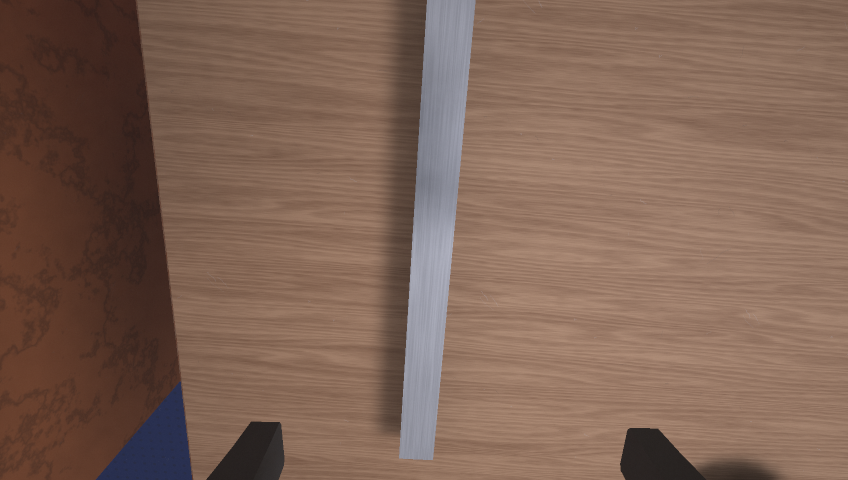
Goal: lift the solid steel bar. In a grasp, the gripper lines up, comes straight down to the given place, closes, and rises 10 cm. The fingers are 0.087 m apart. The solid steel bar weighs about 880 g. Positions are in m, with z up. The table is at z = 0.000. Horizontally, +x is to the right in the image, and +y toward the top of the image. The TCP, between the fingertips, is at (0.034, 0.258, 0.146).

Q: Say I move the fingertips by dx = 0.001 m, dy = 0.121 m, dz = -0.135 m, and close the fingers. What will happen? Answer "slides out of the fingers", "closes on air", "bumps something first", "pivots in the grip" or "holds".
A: pivots in the grip

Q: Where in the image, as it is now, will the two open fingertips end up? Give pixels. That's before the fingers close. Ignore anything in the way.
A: (347, 10) and (534, 15)

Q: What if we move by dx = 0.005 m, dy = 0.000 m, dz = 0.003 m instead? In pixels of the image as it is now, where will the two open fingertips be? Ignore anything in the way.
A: (298, 451) and (648, 457)

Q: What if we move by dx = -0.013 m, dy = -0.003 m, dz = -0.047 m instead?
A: (288, 349) and (529, 354)
